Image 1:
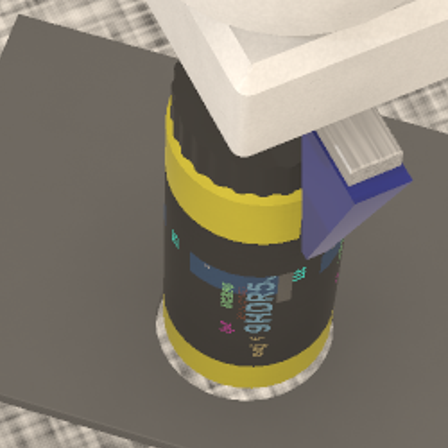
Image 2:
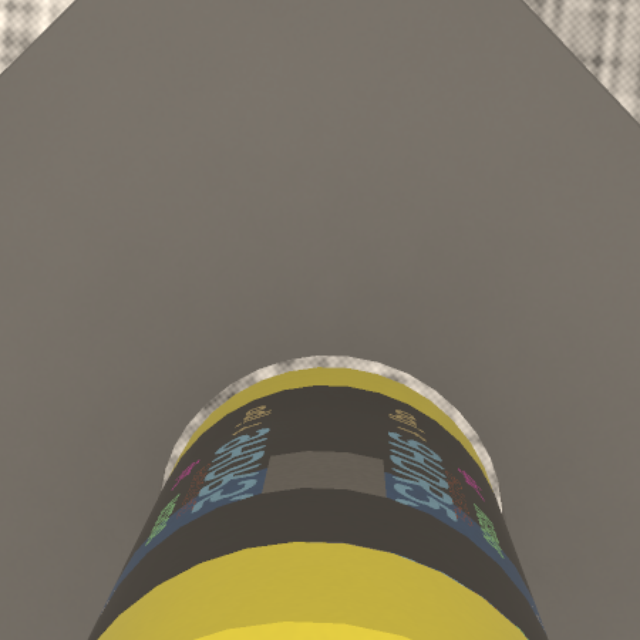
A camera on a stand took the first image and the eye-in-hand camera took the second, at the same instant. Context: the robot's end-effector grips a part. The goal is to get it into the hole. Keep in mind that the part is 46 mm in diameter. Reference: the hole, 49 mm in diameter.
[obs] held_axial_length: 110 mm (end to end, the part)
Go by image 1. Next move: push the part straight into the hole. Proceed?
Yes. It's lined up and straight, so slide it straight in.
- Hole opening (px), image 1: [245, 320]
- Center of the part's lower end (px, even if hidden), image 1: [247, 316]
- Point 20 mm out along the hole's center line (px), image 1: [247, 284]
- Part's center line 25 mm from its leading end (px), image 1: [251, 271]
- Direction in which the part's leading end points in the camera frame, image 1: [-0.05, 0.44, 0.90]
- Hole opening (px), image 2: [329, 528]
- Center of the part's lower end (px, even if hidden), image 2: [329, 528]
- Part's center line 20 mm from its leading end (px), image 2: [326, 577]
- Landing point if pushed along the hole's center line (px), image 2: [329, 524]
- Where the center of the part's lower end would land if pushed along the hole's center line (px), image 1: [247, 319]
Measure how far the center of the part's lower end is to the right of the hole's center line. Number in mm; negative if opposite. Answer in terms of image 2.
0.0
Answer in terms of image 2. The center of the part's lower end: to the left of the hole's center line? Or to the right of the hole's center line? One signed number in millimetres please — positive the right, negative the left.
0.0
